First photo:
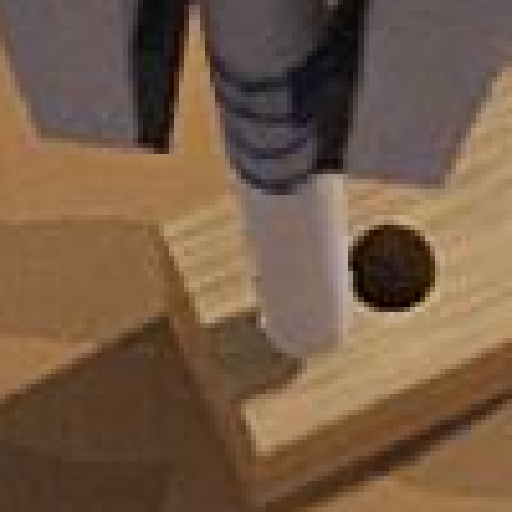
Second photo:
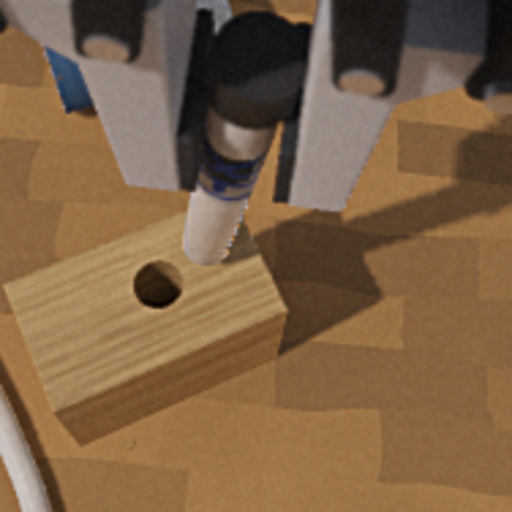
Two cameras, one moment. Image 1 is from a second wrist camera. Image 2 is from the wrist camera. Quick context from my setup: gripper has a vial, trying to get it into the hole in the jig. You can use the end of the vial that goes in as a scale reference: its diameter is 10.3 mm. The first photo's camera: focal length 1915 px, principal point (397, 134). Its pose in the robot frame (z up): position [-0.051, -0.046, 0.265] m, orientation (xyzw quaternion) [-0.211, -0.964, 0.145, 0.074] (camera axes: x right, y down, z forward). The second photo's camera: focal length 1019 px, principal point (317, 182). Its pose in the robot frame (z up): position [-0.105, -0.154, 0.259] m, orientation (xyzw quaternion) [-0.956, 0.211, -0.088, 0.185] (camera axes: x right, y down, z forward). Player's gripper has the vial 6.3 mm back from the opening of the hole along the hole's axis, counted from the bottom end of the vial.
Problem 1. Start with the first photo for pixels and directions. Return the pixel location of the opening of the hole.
(391, 268)

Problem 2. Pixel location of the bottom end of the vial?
(306, 317)

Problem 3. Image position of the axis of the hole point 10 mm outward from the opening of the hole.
(398, 246)

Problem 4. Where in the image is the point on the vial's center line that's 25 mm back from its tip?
(296, 237)

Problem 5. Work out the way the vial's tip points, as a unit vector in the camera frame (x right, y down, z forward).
[0.00, 0.41, 0.91]

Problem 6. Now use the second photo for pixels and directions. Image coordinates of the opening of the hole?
(158, 284)

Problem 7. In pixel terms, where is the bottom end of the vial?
(206, 243)

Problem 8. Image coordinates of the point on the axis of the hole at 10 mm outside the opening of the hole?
(155, 270)

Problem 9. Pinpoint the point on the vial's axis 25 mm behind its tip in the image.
(215, 212)

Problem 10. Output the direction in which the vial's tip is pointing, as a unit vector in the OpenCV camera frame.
[-0.17, 0.29, 0.94]

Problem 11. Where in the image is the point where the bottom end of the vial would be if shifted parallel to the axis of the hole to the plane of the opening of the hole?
(206, 252)

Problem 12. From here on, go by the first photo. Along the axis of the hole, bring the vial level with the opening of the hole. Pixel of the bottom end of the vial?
(304, 329)

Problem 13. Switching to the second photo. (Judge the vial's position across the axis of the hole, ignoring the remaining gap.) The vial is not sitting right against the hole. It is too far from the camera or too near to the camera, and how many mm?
Too far from the camera, by 6 mm.

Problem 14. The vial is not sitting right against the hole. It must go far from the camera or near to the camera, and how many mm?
Near to the camera, by 6 mm.

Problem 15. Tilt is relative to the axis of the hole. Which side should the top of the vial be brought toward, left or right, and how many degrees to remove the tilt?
Left, 3.8°

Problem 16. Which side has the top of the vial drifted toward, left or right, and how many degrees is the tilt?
Right, 3.8°

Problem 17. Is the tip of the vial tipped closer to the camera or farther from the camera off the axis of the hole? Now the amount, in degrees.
6.6° farther

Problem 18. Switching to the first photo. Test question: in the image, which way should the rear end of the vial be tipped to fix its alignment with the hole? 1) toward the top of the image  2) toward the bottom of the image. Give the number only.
2

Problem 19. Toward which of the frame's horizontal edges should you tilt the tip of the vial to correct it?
Toward the top edge

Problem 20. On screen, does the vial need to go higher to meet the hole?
Yes
